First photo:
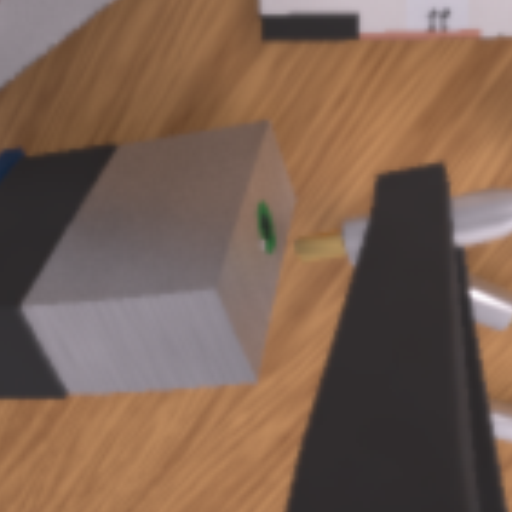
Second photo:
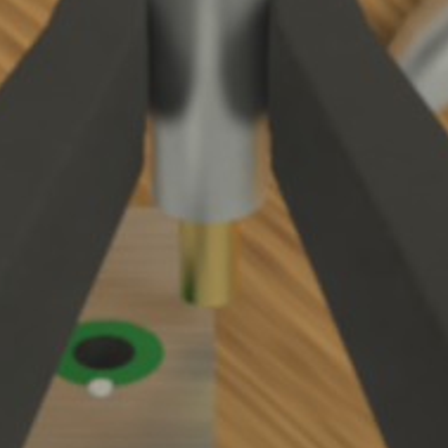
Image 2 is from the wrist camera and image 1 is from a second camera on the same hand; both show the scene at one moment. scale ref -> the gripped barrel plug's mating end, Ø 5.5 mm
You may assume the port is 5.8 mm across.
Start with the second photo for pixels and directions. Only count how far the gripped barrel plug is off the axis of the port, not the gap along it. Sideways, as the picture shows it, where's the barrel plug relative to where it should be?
Too far right

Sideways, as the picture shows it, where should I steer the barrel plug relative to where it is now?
Further left

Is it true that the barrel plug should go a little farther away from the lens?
No

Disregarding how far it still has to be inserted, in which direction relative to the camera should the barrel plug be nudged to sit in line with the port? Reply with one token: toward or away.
toward

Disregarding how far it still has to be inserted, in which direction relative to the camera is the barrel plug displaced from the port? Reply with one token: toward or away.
away
